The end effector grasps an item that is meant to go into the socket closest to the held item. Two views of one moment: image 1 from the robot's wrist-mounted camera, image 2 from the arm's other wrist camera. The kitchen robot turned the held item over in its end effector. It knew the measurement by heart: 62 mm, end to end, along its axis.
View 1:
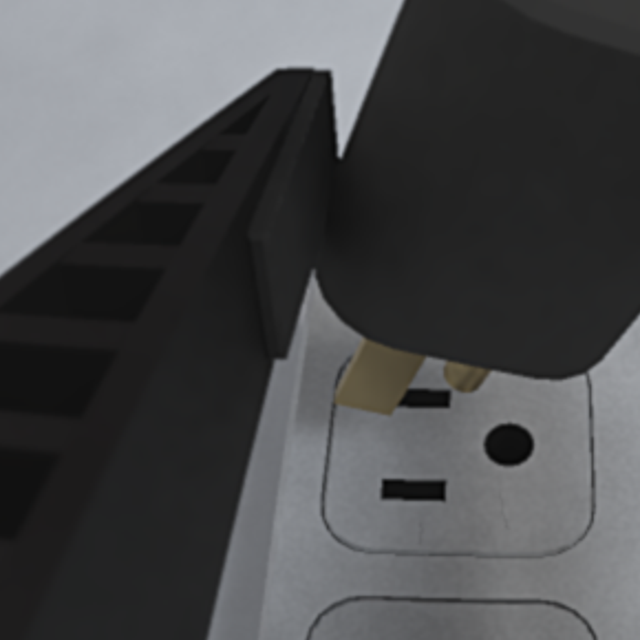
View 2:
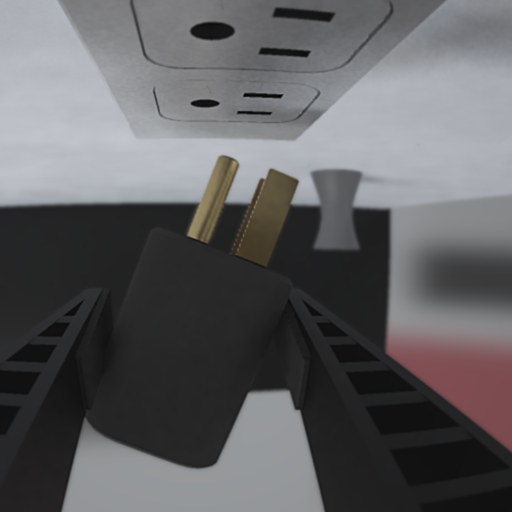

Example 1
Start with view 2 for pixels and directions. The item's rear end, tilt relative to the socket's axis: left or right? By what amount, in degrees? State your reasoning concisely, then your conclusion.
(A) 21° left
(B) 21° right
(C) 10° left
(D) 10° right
Tip at (255, 169)
50 mm back along its center line: (169, 389)
If it were straight, that would be at (252, 402)
The difference has a component of 83.1 px left
At about 4.62 px/mm, that's 83.1 / 4.62 = 18.0 mm
Its rear end leans asin(18.0 / 50) = 21° that way, so its tip points right
=> A
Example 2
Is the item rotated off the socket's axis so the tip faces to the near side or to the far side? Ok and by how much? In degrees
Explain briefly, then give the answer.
If it were straight, the item would be seen about 81° from end-on
It's seen about 78° from end-on
Its rear end leans 81 - 78 = 3° to the near side, so its tip points to the far side
=> 3° to the far side
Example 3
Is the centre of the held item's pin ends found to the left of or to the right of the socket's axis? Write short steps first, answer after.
Tip at (255, 169), socket at (233, 104)
Gap along the axis ≈ 13.3 mm
Pushed straight in, it lands at (255, 108)
Its miss has a component of 21.2 px right
Scale that way ≈ 4.79 px/mm
Offset = 21.2 / 4.79 = 4.4 mm
=> Right
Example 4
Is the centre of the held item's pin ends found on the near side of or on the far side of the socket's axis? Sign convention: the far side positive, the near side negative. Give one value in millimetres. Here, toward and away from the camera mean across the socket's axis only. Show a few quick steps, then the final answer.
View 2: tip at (255, 169), socket at (233, 104)
View 1: tip at (411, 365), socket at (459, 444)
Let g be the gap along the axis, d the offset away from view 2's camera, and s the offset to the right in view 2
s ≈ 4.4 mm
In view 2 it looks 13.7 mm out along the axis: 0.96 g + 0.29 d - 0.01 s = 13.7
In view 1 it looks 9.2 mm out along the axis: 0.48 g + 0.88 d + 0.01 s = 9.2
Solving: g = 13.4 mm, d = 3.1 mm
=> 3.1
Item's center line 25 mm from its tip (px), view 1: (487, 238)
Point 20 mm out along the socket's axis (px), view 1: (450, 353)
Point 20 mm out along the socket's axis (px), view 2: (234, 199)
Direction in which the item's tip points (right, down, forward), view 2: [0.36, -0.93, -0.08]
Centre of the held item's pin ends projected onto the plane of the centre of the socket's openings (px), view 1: (421, 424)
